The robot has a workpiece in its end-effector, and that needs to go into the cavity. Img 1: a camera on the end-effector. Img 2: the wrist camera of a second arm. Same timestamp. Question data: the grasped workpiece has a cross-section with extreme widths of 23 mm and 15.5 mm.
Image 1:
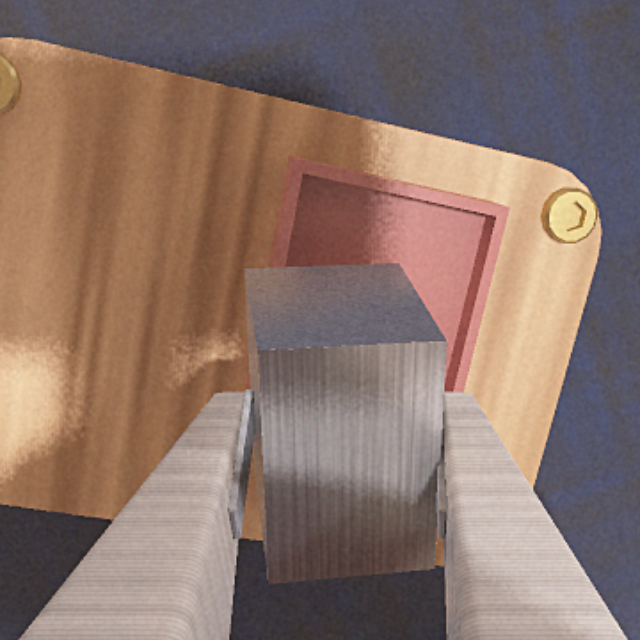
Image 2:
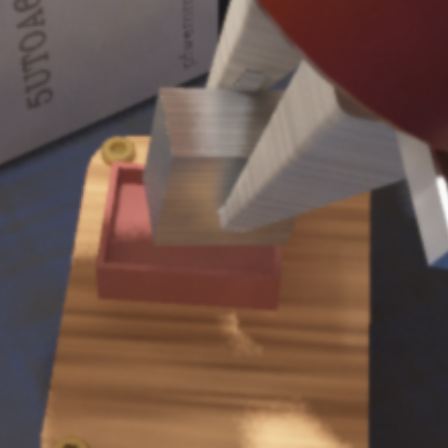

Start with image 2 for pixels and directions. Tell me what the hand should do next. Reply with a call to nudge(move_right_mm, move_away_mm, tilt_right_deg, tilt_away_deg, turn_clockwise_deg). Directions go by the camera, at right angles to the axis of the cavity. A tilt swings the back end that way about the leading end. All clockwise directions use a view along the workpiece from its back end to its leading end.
nudge(-3.7, 6.1, -9, -3, 13)
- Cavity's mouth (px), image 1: (373, 325)
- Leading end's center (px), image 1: (323, 371)
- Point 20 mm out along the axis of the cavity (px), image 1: (401, 368)
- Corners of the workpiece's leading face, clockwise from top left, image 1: (244, 268), (398, 263), (393, 461), (254, 471)
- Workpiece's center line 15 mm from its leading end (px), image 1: (344, 437)
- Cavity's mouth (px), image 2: (193, 218)
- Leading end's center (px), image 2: (214, 211)
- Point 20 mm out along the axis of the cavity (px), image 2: (193, 142)
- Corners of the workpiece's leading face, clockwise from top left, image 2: (142, 177), (271, 178), (287, 245), (154, 245)
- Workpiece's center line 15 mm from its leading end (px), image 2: (230, 148)
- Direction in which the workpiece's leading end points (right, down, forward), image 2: [-0.17, 0.63, 0.76]
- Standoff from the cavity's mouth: 0.009 m
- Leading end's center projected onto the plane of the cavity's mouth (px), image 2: (213, 245)
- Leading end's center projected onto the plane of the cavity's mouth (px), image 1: (316, 350)
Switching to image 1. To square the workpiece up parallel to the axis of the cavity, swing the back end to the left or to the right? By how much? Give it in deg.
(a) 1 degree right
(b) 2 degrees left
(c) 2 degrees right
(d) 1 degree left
b
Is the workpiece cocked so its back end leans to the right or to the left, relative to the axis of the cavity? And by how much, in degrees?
2 degrees right
